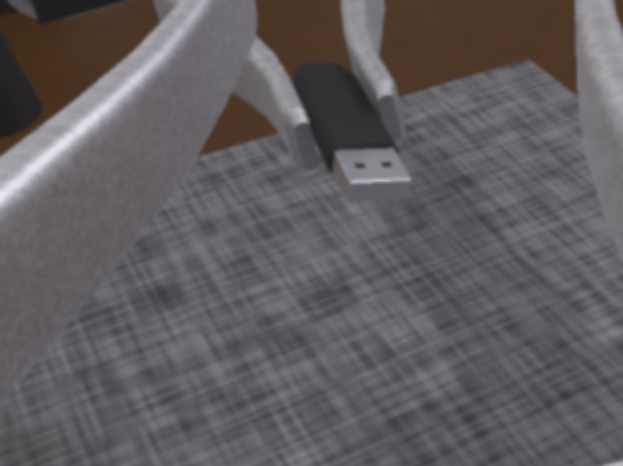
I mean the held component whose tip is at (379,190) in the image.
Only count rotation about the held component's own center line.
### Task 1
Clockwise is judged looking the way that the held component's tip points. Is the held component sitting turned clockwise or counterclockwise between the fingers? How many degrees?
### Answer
19° counterclockwise
